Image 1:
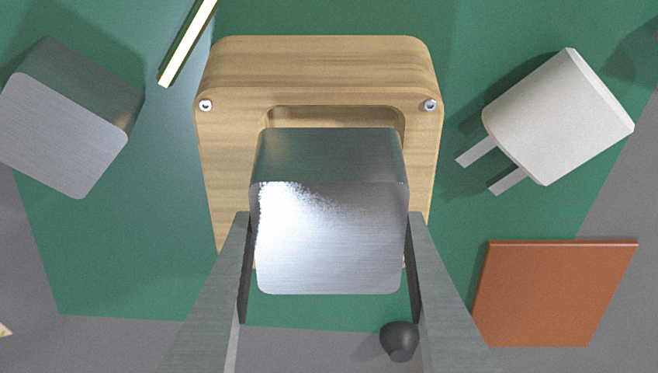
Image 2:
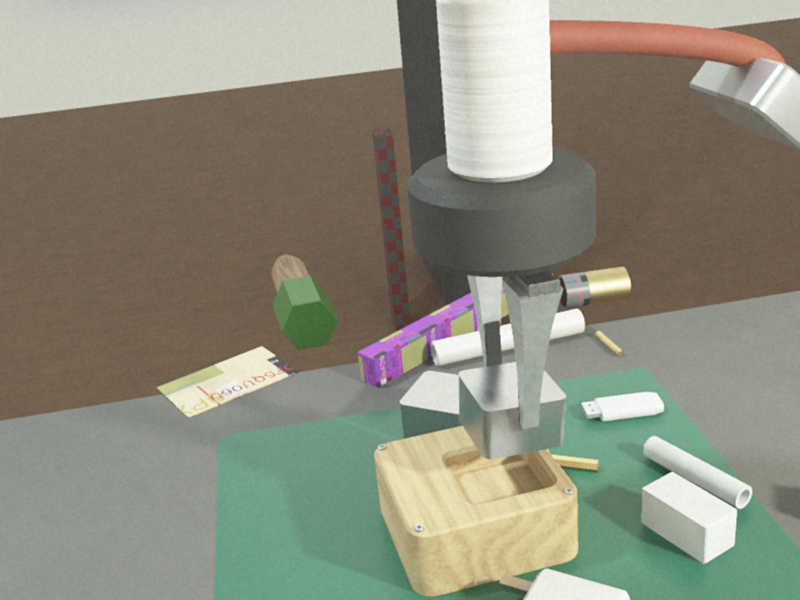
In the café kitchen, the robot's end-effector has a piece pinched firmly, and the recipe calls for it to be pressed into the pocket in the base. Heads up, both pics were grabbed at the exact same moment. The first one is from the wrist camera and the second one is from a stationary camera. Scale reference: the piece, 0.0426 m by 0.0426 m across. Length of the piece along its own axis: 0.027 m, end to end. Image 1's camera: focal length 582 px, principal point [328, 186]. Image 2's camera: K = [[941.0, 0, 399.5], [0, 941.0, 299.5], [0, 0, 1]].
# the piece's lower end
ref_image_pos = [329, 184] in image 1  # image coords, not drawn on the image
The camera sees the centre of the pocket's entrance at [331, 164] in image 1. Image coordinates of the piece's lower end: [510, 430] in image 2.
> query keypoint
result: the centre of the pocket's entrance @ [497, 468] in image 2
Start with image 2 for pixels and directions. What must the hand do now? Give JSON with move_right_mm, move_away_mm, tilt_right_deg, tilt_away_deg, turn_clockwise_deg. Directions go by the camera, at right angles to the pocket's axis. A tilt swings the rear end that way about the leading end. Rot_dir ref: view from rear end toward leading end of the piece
{"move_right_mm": -7.2, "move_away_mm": -3.5, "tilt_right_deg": -3, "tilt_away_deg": -1, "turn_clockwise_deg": 0}
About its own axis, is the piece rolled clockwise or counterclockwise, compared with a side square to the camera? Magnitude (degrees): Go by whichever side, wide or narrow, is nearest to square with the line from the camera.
22° counterclockwise
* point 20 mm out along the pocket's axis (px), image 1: [331, 202]
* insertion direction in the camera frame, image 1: [0.00, -0.65, 0.76]
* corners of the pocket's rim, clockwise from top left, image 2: [442, 454], [522, 436], [556, 483], [470, 504]
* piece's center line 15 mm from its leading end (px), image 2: [510, 405]
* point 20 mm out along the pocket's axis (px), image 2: [496, 435]
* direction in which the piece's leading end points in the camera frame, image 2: [0.03, 0.91, 0.41]
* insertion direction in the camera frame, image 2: [0.09, 0.90, 0.42]
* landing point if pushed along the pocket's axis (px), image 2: [511, 464]
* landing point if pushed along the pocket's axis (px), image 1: [329, 146]
